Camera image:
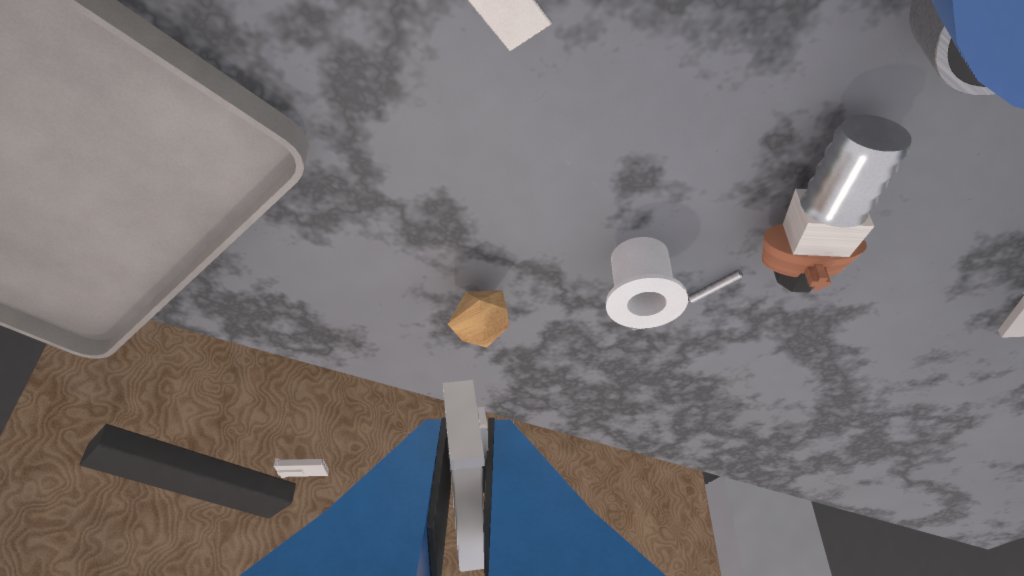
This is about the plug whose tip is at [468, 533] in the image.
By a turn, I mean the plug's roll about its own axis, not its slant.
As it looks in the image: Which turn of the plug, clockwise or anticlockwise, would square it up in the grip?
Clockwise
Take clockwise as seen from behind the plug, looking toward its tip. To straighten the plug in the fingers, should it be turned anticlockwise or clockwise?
Clockwise
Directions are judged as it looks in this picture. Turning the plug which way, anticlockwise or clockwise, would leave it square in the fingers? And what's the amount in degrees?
8.2 deg clockwise
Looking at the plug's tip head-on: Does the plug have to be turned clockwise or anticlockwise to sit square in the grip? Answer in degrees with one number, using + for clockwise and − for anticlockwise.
-8.2
